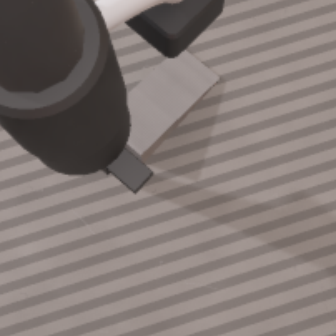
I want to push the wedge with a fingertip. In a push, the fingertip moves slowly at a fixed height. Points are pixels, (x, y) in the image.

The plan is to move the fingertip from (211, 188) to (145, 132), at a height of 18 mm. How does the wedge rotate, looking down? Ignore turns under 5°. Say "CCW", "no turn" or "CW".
CW
